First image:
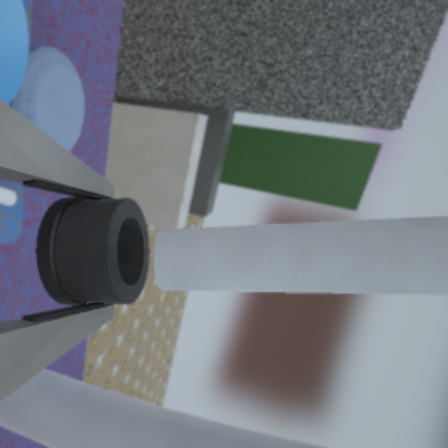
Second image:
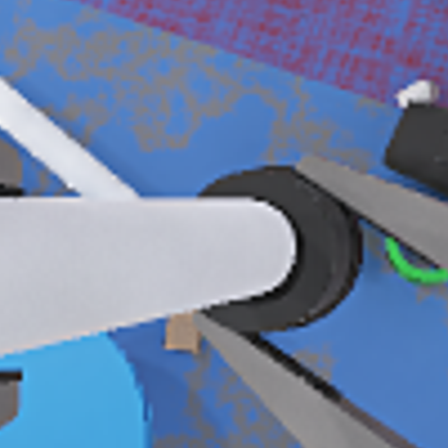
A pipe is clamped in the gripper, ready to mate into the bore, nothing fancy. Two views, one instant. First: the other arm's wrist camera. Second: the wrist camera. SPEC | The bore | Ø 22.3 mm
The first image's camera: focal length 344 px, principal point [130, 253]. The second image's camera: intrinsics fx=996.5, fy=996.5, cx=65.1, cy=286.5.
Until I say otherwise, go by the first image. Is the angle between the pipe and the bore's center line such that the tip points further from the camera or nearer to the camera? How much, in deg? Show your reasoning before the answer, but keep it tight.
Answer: If it were straight, the pipe would be seen about 72° from end-on
It's seen about 75° from end-on
Its tail end leans 75 - 72 = 3° further from the camera, so its tip points nearer to the camera
=> 3 degrees nearer

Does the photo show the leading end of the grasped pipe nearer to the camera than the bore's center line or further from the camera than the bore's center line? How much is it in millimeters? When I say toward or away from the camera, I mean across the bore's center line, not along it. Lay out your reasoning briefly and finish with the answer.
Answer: The first image: tip at [162, 259], bore at [131, 251]
The second image: tip at [248, 247], bore at [251, 252]
Let g be the gap along the axis, d the offset away from the first image's camera, and s the offset downward in the first image
s ≈ 2.7 mm
In the first image it looks 9.4 mm out along the axis: 0.92 g + 0.39 d - 0.01 s = 9.4
In the second image it looks -1.1 mm across the axis (down is positive): -0.72 d - 0.7 s = -1.1
Solving: g = 10.7 mm, d = -1.1 mm
=> 1.1 mm nearer

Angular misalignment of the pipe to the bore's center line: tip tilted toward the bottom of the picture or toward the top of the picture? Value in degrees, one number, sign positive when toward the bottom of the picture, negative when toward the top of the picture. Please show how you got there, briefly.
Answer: Tip at [162, 259]
50 mm back along its center line: [351, 256]
If it were straight, that would be at [353, 261]
The difference has a component of 4.3 px toward the top of the picture
At about 3.94 px/mm, that's 4.3 / 3.94 = 1.1 mm
Its tail end leans asin(1.1 / 50) = 1° that way, so its tip points toward the bottom of the picture
=> 1
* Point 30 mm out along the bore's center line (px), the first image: [227, 251]
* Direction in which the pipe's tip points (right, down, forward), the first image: [-0.94, 0.02, 0.35]
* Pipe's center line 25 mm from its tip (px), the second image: [201, 253]
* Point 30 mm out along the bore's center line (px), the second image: [204, 261]
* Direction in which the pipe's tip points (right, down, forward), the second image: [0.49, -0.07, 0.87]
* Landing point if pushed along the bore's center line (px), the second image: [263, 245]
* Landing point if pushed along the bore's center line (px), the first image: [130, 259]

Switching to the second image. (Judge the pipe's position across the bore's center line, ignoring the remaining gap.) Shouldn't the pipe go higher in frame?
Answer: No

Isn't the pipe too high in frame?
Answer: Yes
